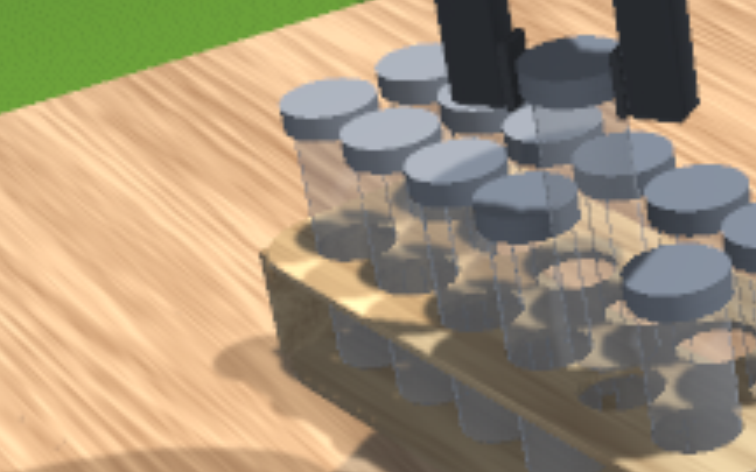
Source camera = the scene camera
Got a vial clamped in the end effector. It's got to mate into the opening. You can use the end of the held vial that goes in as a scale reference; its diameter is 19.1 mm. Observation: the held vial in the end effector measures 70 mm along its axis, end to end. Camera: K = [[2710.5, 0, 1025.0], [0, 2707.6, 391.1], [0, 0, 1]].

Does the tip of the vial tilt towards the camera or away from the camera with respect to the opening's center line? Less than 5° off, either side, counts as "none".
none
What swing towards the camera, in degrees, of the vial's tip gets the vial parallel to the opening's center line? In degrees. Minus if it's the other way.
0
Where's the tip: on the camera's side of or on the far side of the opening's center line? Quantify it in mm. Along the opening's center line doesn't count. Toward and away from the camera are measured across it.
0.1 mm to the camera's side
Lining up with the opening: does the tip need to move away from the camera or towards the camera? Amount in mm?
0.1 mm away
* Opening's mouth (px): [621, 387]
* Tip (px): [615, 351]
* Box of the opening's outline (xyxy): [576, 365, 666, 410]
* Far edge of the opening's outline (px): [618, 366]
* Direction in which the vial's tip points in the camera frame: [0.05, 0.86, 0.51]
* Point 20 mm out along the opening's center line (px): [609, 308]
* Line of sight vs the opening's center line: 60°
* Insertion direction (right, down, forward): [0.05, 0.86, 0.51]
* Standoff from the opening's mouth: 9.1 mm
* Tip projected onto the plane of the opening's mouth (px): [621, 387]
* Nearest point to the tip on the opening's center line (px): [616, 351]
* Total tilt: 0°
